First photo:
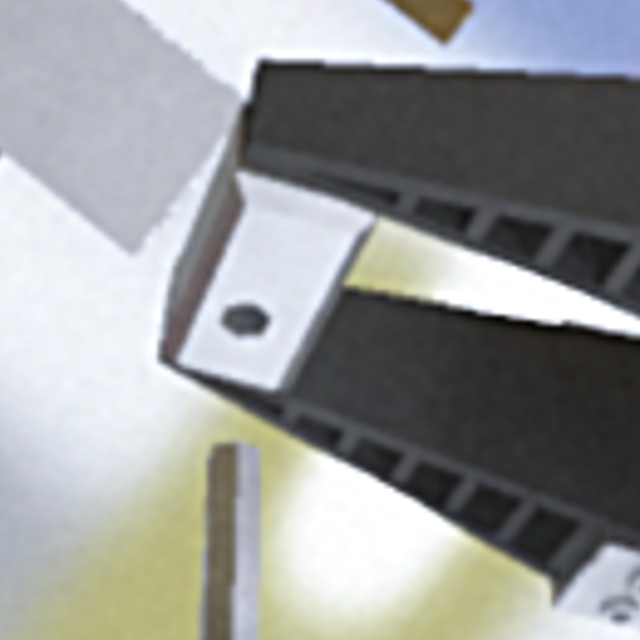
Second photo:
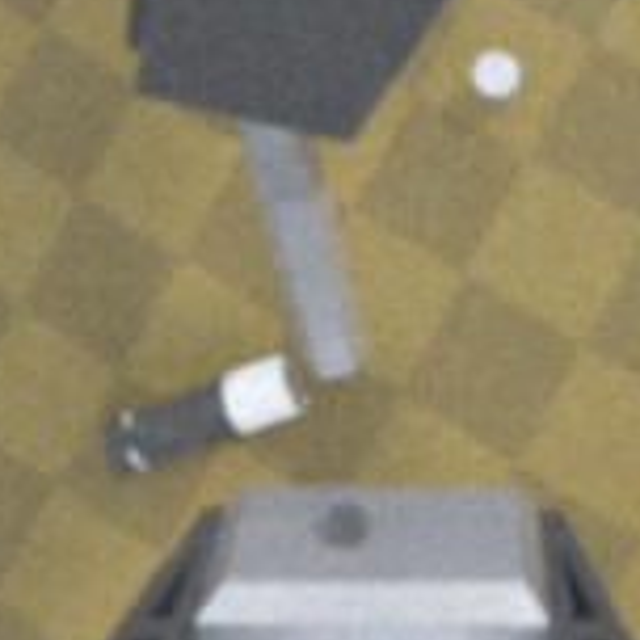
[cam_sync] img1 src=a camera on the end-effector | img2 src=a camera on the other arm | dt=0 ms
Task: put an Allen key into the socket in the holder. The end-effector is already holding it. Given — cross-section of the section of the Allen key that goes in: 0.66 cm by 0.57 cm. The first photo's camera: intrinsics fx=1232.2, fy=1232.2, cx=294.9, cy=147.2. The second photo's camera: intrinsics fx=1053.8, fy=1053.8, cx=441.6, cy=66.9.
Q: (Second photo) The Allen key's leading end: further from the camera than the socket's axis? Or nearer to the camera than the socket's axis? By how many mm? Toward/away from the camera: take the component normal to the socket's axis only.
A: 0.0 mm

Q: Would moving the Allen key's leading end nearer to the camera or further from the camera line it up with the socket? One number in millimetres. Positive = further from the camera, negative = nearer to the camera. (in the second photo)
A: 0.0

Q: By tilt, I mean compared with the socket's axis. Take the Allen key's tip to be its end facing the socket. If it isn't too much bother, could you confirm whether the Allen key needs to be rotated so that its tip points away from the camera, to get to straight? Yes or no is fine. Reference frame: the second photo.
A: No

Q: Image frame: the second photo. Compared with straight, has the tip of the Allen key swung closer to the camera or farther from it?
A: farther

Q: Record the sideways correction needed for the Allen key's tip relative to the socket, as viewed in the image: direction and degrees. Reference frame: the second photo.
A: Left, 11°

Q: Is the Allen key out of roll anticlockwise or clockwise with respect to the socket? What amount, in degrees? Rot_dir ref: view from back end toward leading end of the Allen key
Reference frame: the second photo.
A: 8° anticlockwise

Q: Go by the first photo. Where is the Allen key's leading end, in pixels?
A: [234, 451]

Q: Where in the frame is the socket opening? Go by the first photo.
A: [245, 320]

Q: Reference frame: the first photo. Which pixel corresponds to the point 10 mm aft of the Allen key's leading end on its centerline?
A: [231, 536]

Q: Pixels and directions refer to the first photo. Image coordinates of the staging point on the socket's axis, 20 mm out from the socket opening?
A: [234, 449]

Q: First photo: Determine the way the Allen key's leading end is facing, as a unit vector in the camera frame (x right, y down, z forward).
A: [0.00, -0.76, 0.65]

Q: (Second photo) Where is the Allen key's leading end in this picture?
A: [337, 359]

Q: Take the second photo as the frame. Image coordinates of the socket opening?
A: [343, 525]

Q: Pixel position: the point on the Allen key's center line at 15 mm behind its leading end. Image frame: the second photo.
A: [303, 233]

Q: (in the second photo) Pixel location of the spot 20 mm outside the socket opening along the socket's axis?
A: [338, 362]

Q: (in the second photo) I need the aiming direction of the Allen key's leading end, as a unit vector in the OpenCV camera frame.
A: [0.17, 0.90, 0.40]

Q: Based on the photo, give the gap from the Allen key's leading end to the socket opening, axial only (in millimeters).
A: 20.3

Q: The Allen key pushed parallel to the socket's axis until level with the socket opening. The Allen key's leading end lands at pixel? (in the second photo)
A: [342, 525]

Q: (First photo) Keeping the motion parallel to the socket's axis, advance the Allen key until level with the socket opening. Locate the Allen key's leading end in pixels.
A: [245, 321]

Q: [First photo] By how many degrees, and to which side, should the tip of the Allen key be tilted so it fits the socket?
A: 3° to the right

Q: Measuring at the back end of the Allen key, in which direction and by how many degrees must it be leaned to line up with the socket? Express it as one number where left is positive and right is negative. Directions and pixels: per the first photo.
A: +3°

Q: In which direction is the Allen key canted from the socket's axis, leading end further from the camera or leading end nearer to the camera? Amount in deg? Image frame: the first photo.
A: 11° nearer
